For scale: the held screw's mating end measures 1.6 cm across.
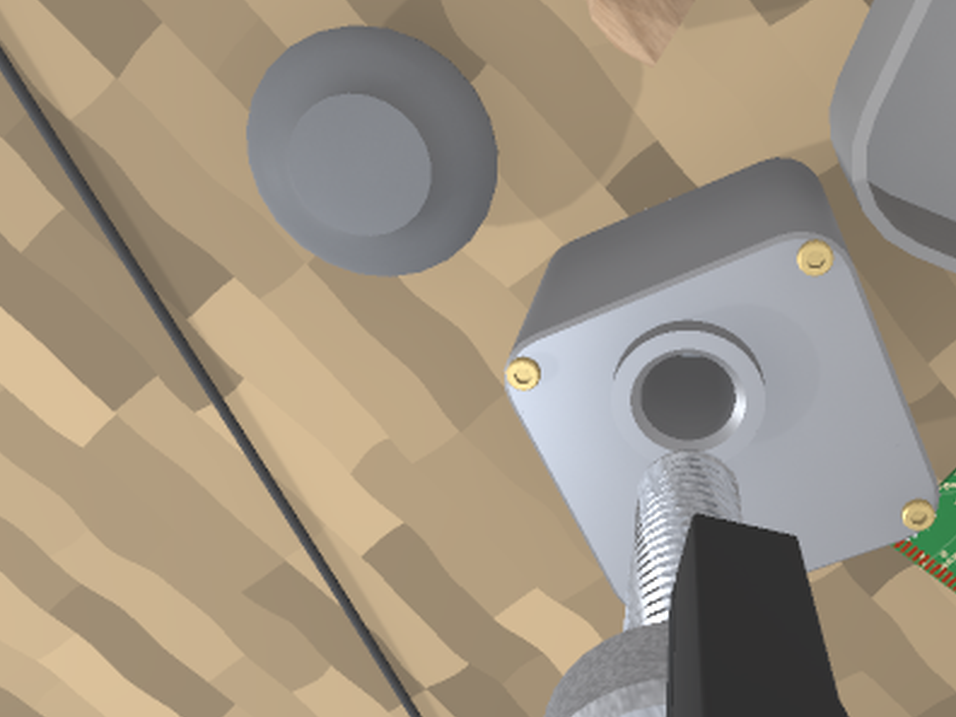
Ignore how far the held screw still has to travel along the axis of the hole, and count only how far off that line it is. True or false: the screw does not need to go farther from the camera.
True
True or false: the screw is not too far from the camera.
False
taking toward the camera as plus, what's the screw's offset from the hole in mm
-3.2 mm
